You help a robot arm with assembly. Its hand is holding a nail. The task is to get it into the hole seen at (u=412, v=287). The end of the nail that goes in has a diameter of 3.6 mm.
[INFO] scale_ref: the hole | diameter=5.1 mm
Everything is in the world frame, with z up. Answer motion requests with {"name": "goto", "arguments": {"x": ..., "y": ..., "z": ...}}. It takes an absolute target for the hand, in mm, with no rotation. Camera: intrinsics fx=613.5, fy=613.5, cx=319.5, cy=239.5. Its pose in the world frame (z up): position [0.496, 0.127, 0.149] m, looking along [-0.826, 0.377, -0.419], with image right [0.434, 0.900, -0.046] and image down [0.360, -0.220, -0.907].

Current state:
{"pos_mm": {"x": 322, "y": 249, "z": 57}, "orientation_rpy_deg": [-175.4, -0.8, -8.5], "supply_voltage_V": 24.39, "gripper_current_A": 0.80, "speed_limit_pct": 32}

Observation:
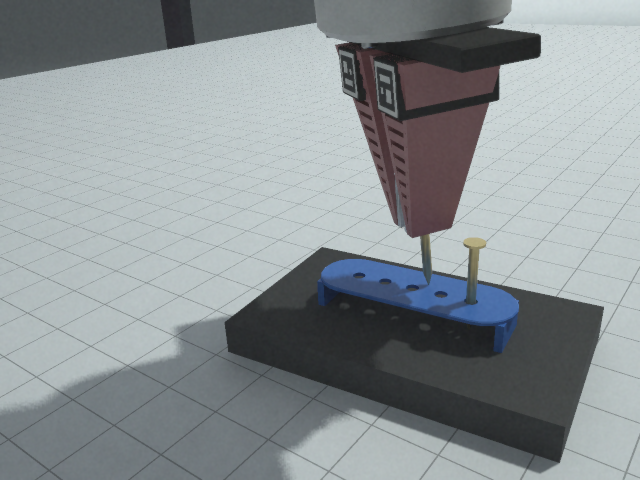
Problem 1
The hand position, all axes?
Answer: {"x": 322, "y": 249, "z": 57}
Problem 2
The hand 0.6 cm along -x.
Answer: {"name": "goto", "arguments": {"x": 316, "y": 249, "z": 57}}
